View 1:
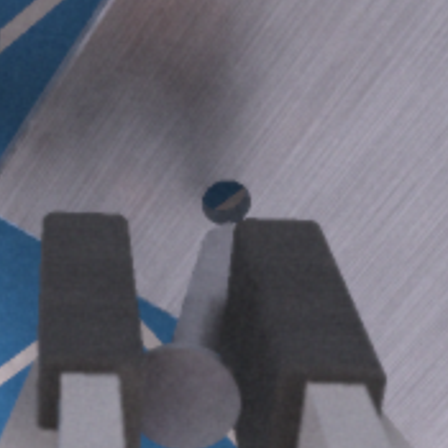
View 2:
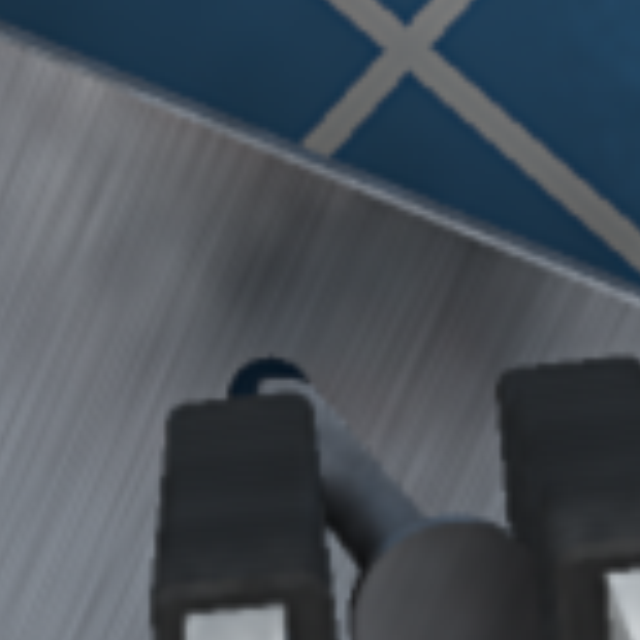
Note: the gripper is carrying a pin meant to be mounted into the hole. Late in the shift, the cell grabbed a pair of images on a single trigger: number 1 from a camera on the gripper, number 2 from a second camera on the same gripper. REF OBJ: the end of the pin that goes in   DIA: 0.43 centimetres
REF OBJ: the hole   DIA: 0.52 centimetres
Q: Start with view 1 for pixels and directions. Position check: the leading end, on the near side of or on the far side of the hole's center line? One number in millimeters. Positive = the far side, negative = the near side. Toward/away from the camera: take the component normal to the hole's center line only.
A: 1
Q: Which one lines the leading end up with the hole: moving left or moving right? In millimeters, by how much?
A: 0 mm
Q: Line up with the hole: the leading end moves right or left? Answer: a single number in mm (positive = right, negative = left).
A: 0
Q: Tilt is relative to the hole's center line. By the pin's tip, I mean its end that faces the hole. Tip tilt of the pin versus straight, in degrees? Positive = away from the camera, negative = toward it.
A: +5°
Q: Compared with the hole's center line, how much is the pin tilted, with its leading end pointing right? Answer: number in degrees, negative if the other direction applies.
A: 11
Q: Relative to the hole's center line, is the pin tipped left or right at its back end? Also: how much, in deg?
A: left, 11°
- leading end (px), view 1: (228, 224)
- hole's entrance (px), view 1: (226, 202)
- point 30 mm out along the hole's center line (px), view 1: (264, 331)
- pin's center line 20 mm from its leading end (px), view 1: (208, 300)
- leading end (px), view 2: (265, 385)
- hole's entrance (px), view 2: (269, 397)
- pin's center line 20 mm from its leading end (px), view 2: (346, 486)
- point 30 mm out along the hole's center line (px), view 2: (275, 566)
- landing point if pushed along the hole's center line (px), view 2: (264, 374)
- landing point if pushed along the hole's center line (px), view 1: (226, 215)
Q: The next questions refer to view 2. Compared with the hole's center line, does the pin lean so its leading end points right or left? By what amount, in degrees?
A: left, 12°
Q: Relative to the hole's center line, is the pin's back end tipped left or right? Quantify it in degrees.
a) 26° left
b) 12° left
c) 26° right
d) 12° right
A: d
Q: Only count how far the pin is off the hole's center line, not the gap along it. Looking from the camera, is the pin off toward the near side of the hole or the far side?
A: Near side
